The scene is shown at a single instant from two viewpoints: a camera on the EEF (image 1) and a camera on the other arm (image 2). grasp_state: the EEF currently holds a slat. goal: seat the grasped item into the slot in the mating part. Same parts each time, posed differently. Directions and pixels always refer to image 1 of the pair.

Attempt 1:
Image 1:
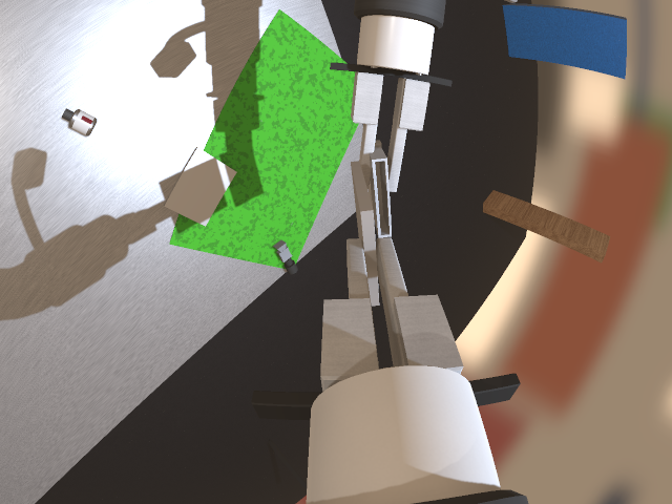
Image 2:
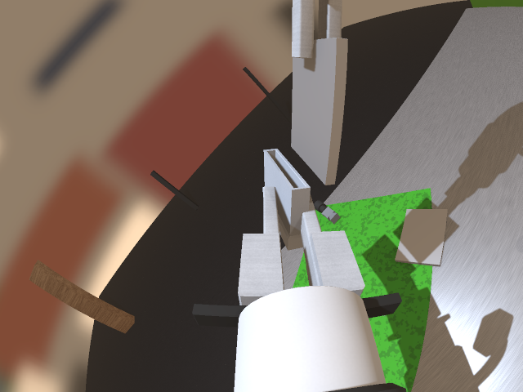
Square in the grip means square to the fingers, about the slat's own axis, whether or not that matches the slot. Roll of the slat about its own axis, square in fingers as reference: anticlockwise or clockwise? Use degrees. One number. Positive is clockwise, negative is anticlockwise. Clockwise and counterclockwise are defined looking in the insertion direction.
-5
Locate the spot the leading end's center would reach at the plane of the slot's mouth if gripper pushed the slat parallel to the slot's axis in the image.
(358, 200)

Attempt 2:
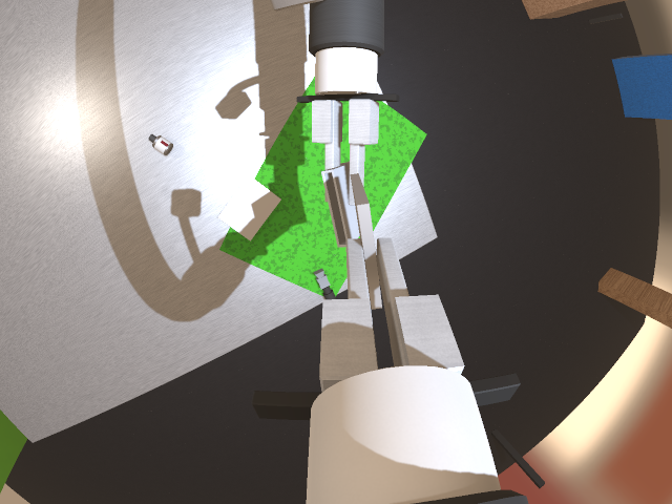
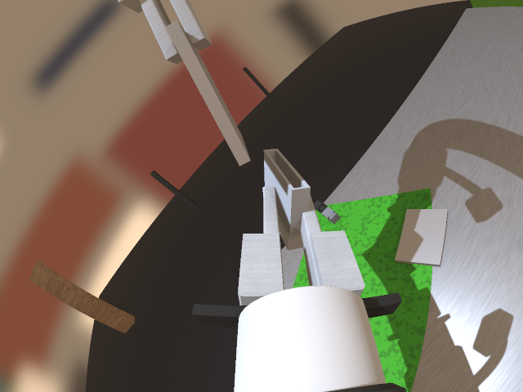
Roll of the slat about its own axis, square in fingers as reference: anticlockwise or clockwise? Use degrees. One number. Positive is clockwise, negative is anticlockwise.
-7
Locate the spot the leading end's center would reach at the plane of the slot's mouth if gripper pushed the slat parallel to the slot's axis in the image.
(366, 208)

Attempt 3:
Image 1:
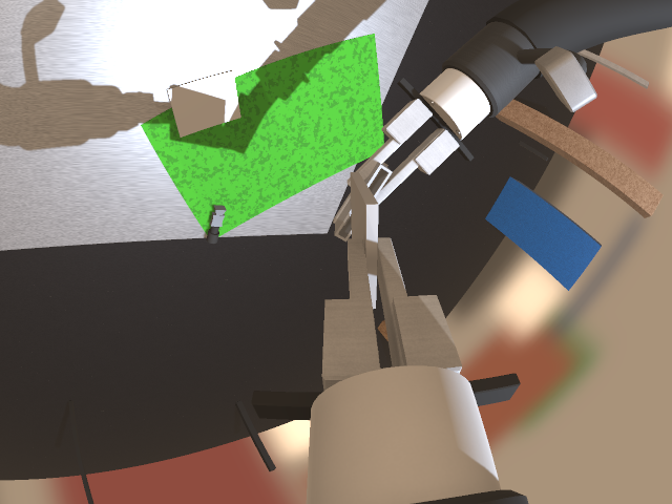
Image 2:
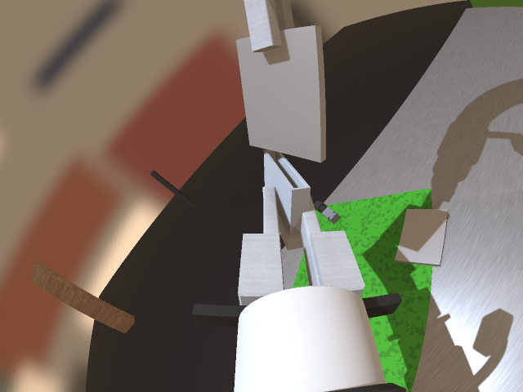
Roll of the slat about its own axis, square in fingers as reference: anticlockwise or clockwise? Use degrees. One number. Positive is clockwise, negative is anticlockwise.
0
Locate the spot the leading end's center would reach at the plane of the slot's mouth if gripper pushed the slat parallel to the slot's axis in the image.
(354, 210)

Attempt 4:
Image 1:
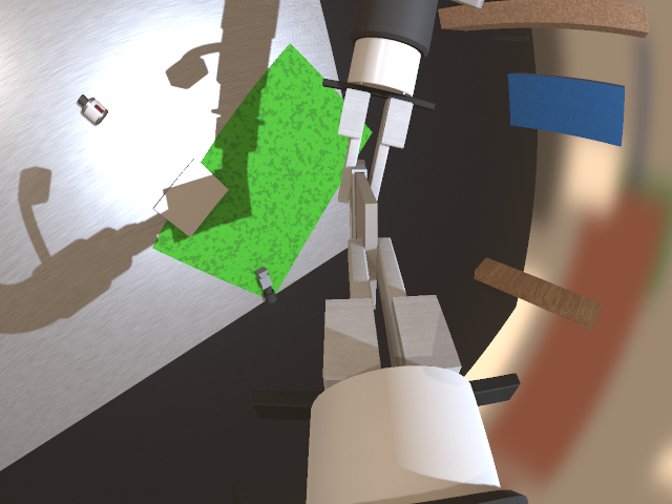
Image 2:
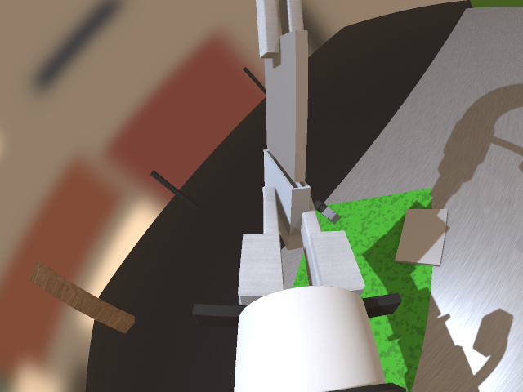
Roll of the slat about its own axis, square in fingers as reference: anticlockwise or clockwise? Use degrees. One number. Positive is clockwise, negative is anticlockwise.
0
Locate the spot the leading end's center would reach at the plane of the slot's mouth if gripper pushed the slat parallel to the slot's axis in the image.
(360, 212)

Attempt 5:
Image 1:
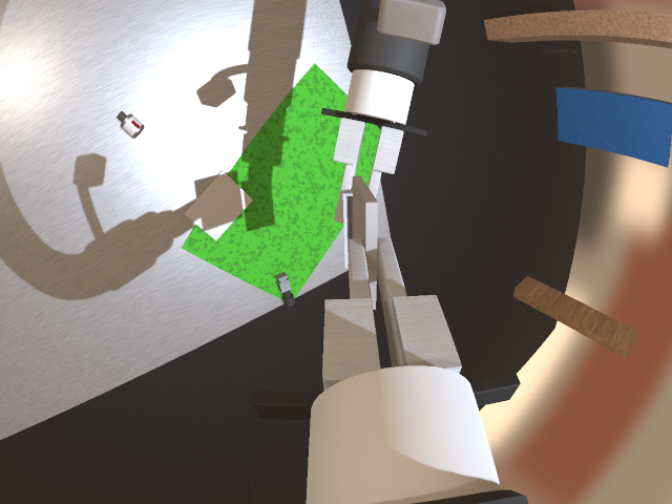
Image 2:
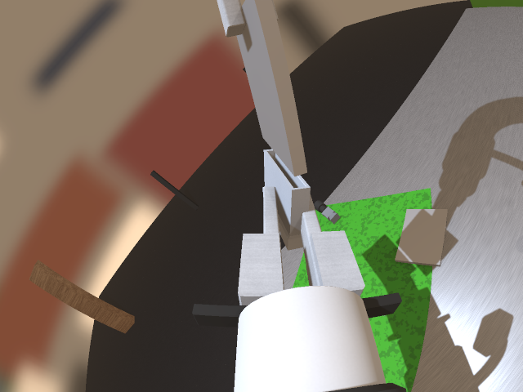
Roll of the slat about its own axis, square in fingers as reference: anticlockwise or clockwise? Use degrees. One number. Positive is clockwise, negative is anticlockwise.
0
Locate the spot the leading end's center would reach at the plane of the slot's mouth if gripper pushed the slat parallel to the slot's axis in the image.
(359, 210)
